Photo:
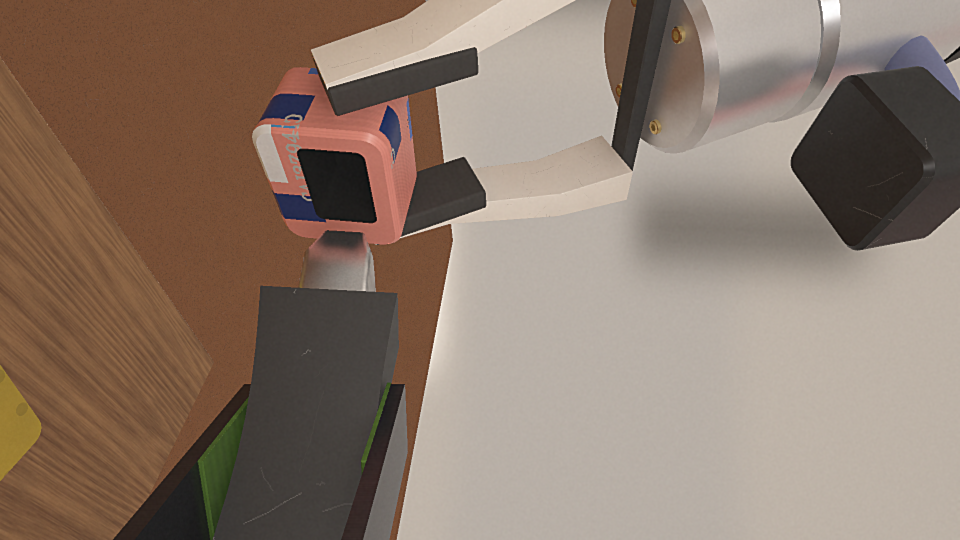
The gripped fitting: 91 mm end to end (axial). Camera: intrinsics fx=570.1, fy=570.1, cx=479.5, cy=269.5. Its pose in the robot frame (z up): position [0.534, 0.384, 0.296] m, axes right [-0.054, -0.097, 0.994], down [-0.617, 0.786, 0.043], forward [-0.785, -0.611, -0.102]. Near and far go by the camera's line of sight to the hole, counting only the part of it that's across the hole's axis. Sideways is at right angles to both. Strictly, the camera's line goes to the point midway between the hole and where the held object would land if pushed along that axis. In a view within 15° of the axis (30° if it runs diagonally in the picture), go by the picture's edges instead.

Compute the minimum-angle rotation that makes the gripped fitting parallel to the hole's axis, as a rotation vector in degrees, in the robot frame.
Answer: [-6, 0, -7]
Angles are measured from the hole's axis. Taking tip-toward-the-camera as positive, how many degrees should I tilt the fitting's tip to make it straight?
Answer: -4 degrees
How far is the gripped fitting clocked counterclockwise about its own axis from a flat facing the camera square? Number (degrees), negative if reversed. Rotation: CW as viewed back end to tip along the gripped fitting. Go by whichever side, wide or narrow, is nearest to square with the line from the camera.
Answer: 9
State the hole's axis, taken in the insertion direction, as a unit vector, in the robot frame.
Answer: [0.00, -1.00, 0.01]
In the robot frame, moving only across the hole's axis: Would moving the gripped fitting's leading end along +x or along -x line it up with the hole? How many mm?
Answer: 13.5 mm +x
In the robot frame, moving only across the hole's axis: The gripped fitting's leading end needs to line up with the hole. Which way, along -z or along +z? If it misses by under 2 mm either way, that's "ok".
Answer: ok
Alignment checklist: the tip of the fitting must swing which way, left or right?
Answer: right
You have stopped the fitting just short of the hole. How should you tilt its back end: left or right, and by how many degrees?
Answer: Left, 8°
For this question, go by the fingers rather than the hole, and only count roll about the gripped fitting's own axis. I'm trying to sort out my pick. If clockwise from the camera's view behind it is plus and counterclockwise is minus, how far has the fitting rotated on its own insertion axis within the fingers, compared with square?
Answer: 6°
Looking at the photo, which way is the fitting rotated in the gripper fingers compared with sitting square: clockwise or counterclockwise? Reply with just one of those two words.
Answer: clockwise
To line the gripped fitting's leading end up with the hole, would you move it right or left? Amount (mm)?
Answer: 7.4 mm left
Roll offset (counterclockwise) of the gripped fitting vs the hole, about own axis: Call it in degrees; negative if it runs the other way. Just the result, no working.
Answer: -6
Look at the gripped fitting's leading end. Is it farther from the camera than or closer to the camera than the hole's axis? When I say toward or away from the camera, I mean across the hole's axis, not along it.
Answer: Farther
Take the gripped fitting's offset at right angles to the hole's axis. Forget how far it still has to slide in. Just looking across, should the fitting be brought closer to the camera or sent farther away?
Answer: closer
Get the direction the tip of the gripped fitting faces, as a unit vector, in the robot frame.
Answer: [0.12, -0.99, -0.09]
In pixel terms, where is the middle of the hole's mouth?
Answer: (339, 188)
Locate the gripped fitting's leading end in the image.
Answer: (347, 247)
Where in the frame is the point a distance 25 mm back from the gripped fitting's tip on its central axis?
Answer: (335, 328)
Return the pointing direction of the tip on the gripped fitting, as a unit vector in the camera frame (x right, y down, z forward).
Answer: [0.00, -0.85, 0.52]
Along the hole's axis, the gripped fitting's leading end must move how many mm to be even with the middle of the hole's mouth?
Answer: 9.8 mm
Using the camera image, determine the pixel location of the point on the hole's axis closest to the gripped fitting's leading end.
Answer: (329, 214)
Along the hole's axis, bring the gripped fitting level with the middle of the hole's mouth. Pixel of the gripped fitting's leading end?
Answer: (355, 222)
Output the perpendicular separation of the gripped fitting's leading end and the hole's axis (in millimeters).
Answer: 13.6
